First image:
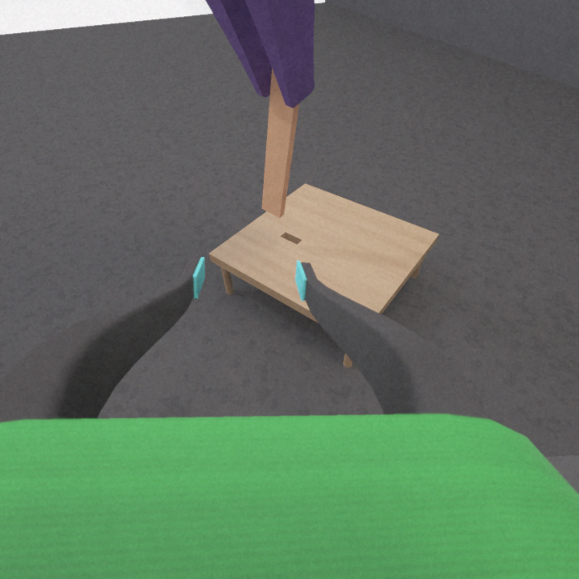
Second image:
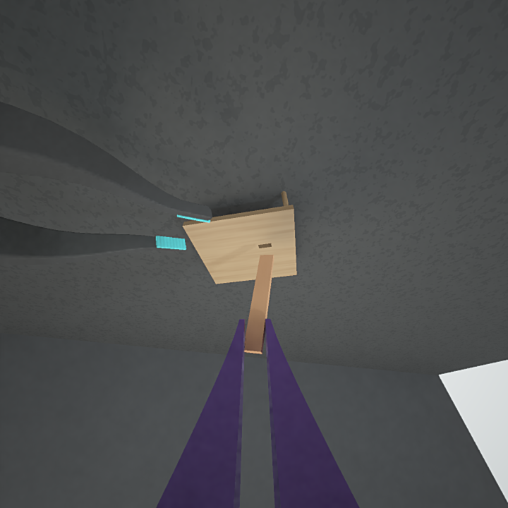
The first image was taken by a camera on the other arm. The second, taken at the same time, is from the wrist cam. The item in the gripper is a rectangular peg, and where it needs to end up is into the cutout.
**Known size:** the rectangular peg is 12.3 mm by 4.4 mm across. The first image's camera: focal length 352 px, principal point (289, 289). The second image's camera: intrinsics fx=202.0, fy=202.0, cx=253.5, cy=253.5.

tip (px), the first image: (272, 211)
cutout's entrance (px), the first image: (291, 238)
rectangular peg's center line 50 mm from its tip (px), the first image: (282, 124)
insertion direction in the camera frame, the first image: [0.02, 0.68, 0.73]
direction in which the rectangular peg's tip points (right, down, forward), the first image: [-0.12, 0.60, 0.79]
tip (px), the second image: (267, 256)
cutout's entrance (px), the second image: (265, 245)
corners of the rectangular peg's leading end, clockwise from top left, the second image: (260, 255), (273, 254), (274, 257), (261, 258)
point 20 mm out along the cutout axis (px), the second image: (265, 260)
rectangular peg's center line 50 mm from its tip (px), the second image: (259, 306)
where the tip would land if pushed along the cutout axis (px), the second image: (265, 236)
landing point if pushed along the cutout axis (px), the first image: (275, 247)

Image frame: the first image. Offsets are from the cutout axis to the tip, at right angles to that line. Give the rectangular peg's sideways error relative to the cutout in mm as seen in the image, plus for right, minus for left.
-10.1 mm

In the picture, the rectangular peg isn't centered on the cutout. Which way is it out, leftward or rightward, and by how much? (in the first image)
Leftward, 10.1 mm

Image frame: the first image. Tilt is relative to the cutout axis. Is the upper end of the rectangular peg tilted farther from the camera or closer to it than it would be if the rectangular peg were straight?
closer

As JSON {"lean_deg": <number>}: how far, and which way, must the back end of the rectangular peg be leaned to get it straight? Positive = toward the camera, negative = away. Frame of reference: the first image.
{"lean_deg": -5.9}

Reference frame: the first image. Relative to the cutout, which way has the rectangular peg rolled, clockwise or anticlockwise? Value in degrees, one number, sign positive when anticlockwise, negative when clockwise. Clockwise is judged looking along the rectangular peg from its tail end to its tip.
3.5

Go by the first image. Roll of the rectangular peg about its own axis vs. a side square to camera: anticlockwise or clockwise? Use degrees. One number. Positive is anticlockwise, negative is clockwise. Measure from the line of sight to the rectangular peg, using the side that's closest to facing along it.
-32.2

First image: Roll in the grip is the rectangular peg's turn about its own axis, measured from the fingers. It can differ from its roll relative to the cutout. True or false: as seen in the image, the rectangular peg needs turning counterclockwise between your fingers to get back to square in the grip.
False

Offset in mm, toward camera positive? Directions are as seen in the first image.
8.0 mm

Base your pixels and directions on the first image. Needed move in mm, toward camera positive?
-8.0 mm

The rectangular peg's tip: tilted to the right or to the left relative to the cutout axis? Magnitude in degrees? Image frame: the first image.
left, 7.8°

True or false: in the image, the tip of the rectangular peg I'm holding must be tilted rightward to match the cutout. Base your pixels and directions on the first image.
True

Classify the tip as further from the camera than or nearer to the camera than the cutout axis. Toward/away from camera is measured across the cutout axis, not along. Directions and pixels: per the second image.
nearer

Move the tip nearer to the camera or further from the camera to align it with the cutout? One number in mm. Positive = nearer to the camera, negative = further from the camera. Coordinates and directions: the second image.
-12.8
